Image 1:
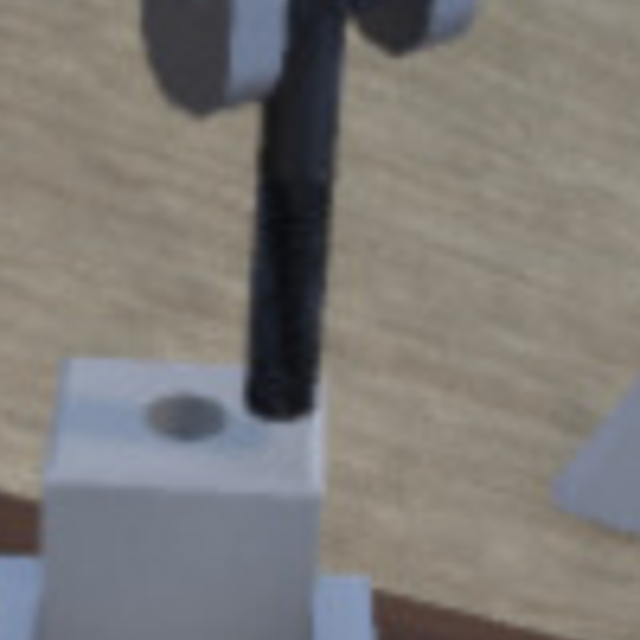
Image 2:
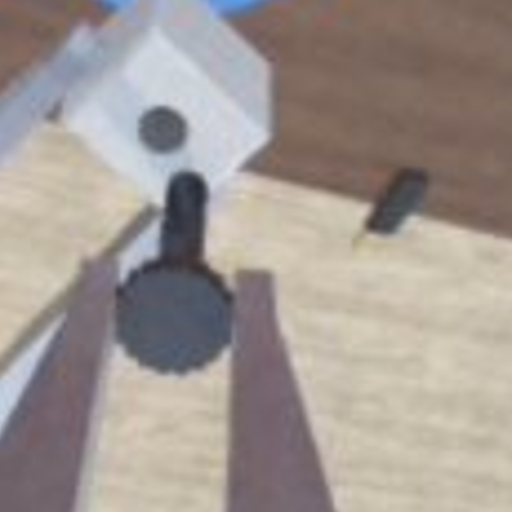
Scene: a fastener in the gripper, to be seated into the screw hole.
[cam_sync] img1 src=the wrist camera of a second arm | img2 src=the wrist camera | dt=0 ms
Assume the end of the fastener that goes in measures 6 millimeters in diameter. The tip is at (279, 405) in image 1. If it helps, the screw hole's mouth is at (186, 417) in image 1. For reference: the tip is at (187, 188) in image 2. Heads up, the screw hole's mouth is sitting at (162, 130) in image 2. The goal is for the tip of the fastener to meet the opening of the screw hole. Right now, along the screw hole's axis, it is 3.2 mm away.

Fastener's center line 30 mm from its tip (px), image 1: (304, 40)
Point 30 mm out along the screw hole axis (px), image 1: (199, 62)
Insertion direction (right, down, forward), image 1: [-0.04, 0.76, 0.65]
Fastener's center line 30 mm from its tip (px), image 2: (176, 289)
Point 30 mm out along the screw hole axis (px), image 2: (148, 223)
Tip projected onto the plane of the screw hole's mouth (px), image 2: (188, 179)
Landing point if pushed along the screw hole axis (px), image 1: (277, 440)
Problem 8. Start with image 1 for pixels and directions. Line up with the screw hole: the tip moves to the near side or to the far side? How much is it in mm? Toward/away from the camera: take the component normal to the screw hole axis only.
Far side, 3 mm
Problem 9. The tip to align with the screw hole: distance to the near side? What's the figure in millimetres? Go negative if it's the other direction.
-3
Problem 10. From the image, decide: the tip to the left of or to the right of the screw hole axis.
Right
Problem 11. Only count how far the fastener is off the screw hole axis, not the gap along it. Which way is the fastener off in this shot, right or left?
It's off to the right.
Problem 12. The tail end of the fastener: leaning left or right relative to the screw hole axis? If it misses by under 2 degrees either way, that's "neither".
neither
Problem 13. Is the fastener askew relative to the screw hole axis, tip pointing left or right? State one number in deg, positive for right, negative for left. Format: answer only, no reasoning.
0
